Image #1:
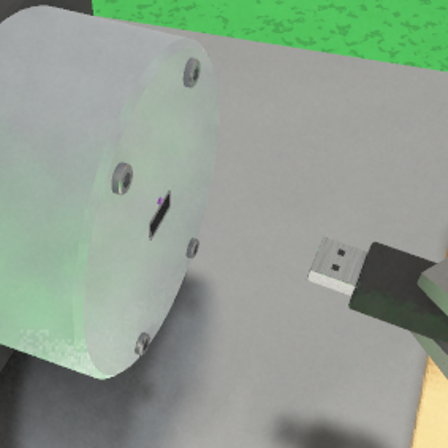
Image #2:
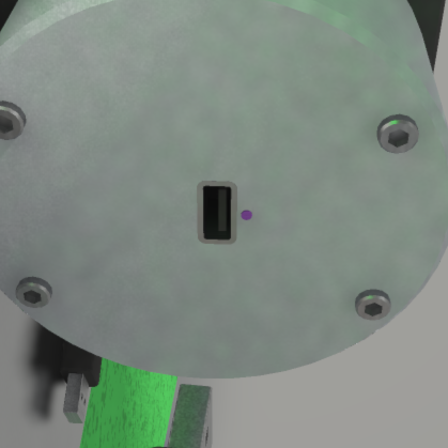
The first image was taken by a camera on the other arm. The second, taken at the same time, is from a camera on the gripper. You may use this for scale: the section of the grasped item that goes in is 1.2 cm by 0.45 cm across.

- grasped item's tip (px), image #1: [314, 258]
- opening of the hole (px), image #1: [160, 215]
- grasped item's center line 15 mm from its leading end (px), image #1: [371, 278]
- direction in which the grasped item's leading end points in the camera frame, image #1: [-0.92, -0.35, 0.16]
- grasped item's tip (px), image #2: [196, 412]
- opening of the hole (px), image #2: [217, 213]
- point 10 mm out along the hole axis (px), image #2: [213, 250]
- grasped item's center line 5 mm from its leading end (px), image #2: [191, 442]
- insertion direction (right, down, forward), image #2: [0.03, -0.58, 0.82]
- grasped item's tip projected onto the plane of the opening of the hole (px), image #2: [215, 218]
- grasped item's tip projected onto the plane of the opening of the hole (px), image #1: [161, 213]
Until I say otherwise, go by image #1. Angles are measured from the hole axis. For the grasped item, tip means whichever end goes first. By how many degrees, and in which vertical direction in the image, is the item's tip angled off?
3° up
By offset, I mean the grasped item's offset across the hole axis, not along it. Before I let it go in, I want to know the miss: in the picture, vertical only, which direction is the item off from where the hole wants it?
Up
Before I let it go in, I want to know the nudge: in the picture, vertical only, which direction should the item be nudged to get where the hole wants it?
Down
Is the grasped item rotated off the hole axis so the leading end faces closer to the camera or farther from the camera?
closer
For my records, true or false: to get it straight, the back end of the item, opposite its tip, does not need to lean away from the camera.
True
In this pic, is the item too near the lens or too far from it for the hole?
Too far
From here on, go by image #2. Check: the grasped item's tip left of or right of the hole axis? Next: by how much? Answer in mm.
0.2 mm left
